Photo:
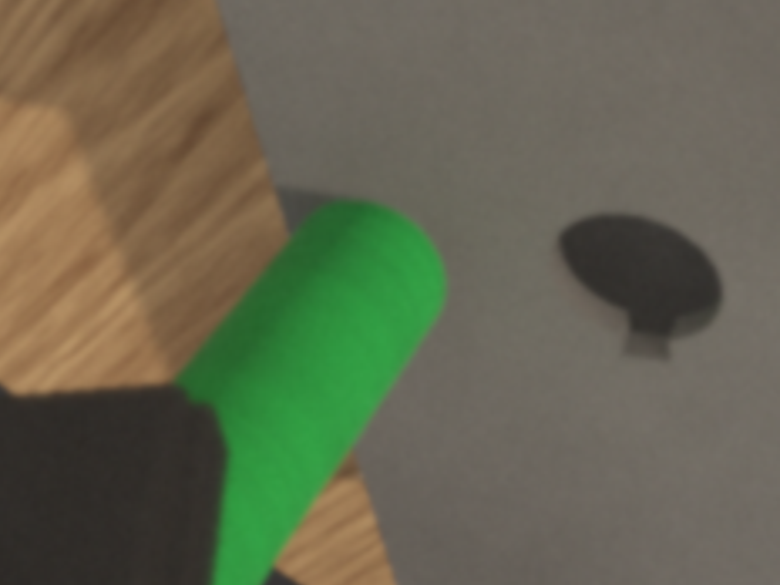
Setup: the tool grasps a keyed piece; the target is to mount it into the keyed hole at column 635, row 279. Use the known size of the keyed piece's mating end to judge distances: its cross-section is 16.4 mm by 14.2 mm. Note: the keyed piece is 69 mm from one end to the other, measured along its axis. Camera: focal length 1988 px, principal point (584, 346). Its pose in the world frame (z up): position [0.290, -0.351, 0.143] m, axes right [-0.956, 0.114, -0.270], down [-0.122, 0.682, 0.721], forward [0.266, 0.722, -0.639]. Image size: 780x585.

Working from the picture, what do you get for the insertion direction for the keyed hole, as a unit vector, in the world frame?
[0.00, 0.00, -1.00]
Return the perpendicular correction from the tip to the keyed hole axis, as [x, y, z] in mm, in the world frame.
[-23.6, -0.9, 0.0]
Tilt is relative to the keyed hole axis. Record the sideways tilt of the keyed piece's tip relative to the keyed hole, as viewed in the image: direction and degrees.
Right, 5°
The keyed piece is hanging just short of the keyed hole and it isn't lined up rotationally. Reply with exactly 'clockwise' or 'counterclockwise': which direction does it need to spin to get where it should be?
counterclockwise
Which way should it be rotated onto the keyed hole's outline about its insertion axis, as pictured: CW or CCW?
CCW
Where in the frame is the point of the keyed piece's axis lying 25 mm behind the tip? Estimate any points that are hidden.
(249, 433)
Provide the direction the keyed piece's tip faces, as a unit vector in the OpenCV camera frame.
[0.28, -0.52, 0.81]
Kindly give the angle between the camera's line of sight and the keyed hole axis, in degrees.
48°
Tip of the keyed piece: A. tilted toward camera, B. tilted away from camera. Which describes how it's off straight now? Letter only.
B
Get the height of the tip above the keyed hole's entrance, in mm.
2 mm
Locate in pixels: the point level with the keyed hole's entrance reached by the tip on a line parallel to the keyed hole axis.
(376, 256)
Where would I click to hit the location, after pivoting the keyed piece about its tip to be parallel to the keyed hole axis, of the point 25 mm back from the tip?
(260, 493)
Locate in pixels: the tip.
(368, 271)
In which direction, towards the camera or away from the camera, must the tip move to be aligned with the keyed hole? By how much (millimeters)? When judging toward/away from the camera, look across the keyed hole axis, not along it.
towards, 10 mm
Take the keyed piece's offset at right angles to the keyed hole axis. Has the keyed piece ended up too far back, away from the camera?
Yes
